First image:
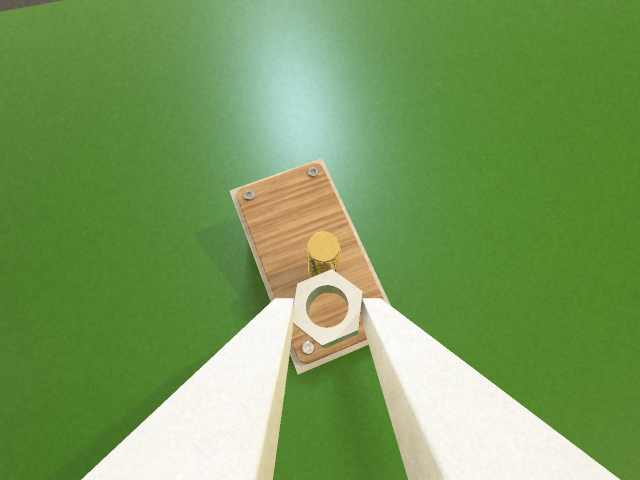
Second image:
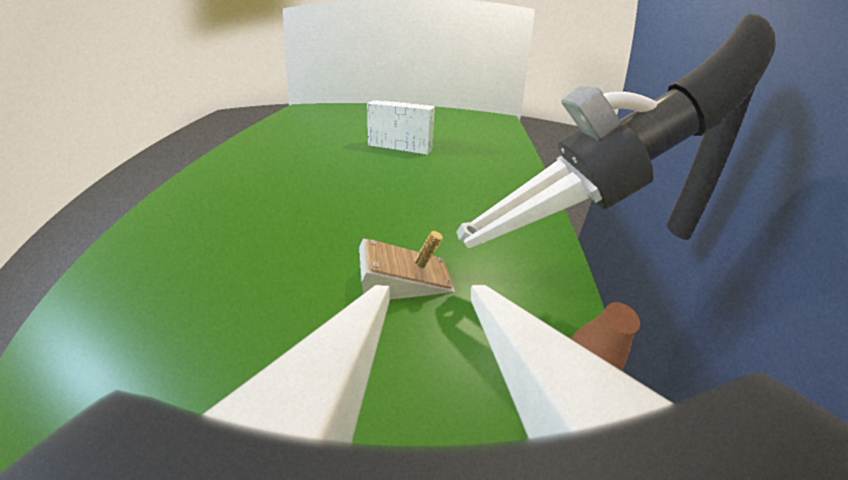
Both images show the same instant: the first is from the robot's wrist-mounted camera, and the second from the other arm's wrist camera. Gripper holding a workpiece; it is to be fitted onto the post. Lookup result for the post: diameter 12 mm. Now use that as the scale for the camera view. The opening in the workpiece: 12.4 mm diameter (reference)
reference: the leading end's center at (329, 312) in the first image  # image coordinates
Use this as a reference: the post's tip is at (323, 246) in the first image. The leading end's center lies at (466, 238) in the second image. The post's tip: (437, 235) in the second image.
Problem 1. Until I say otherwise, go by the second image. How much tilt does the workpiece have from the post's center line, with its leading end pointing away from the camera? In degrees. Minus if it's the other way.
5
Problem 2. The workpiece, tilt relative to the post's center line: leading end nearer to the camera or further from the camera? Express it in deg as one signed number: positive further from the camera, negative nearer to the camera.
5
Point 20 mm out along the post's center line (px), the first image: (324, 225)
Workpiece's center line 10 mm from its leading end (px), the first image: (327, 306)
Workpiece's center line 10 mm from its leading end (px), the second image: (472, 230)
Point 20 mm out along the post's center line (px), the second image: (447, 217)
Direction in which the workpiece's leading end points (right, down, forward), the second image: [-0.43, 0.72, 0.55]
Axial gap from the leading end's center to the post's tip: 9.7 mm
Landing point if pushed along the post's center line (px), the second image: (461, 246)
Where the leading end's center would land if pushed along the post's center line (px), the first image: (328, 317)
